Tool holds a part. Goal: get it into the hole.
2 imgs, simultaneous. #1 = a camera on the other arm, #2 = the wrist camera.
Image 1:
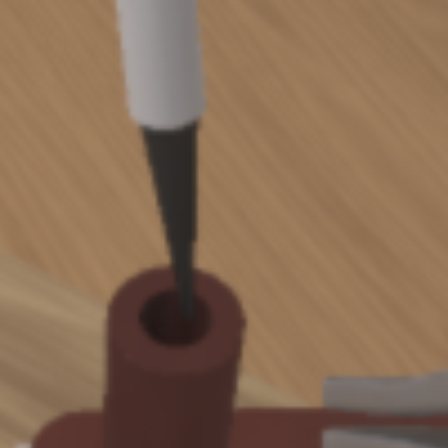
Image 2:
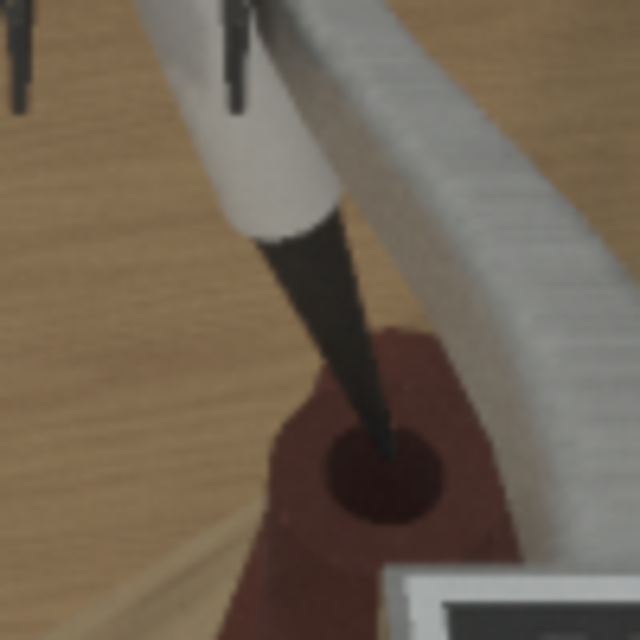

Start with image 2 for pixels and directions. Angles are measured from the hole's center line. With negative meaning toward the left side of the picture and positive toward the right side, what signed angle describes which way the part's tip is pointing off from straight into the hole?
+17°

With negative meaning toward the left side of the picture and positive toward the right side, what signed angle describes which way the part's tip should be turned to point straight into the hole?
-17°

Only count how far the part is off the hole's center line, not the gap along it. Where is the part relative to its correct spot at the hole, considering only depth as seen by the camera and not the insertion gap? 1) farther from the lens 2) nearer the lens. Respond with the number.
1

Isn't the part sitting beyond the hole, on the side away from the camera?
Yes

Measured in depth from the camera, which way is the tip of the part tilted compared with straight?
Away from the camera

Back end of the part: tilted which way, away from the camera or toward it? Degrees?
Toward the camera, 4°
